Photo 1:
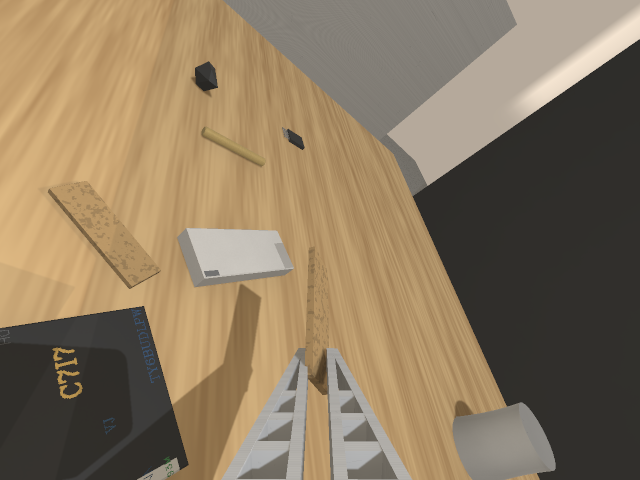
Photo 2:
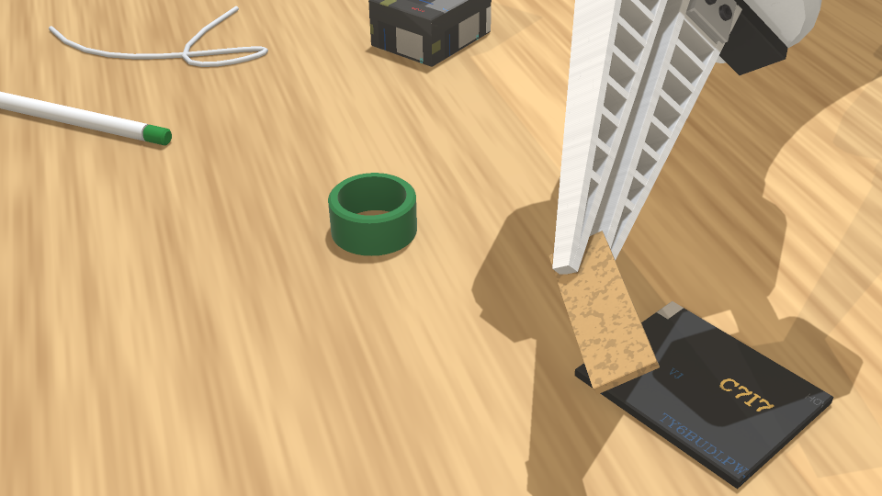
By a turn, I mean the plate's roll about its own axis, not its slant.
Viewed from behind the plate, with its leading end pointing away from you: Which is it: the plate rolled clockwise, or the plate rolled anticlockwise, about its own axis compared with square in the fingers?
anticlockwise
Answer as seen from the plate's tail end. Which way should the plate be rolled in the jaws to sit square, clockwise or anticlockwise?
clockwise
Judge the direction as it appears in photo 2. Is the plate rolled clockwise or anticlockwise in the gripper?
clockwise
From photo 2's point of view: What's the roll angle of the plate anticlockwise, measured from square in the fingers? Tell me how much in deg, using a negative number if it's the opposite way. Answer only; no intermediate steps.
-19.8
